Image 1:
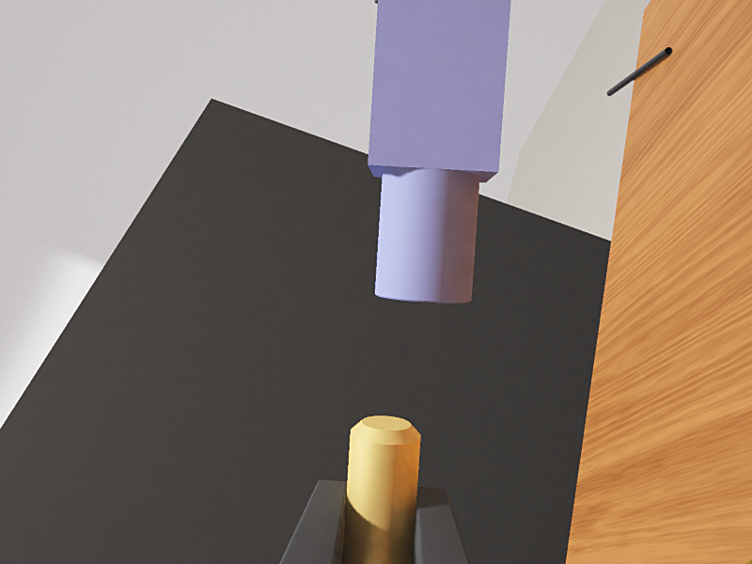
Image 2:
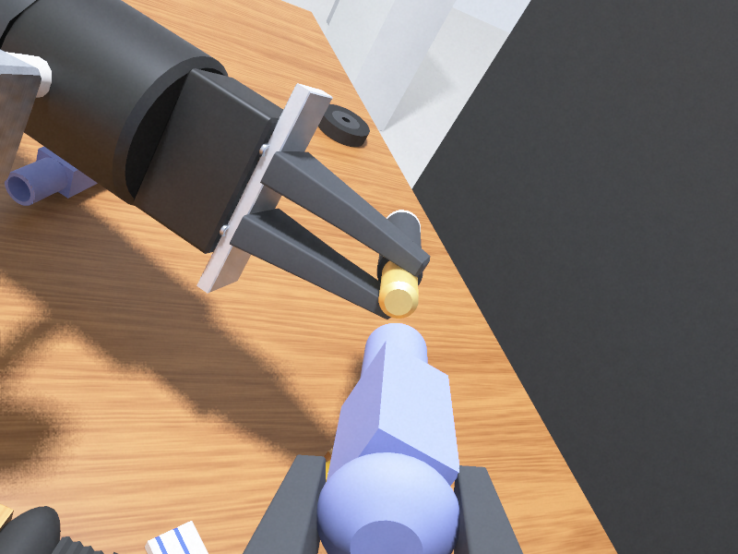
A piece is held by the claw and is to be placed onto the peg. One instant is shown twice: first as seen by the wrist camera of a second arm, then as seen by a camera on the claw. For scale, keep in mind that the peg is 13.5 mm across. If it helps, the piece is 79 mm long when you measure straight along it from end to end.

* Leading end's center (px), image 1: (422, 298)
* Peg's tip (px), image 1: (386, 422)
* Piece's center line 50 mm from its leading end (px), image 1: (440, 35)
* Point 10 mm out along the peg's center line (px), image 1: (389, 371)
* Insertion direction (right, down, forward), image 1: [-0.06, 1.00, 0.05]
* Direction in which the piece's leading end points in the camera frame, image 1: [-0.06, 1.00, 0.05]
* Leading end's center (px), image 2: (395, 351)
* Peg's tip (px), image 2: (398, 302)
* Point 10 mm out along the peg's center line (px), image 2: (397, 313)
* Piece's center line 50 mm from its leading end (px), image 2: (391, 451)
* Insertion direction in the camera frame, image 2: [0.07, -0.32, 0.95]
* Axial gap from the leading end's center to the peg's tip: 24.1 mm
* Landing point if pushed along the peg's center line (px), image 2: (397, 319)
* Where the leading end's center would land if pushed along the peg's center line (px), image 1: (414, 420)
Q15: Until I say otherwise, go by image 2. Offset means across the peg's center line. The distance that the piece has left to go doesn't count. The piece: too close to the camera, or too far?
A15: Too far
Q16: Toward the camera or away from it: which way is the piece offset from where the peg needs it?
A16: Away
